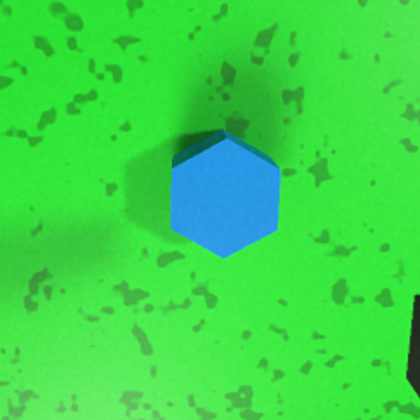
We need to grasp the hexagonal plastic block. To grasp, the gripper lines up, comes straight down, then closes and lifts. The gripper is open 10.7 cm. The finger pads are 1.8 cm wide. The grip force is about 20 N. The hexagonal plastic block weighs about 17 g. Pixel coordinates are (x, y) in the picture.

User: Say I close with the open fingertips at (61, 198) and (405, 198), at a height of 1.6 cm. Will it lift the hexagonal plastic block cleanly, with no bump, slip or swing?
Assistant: Yes.
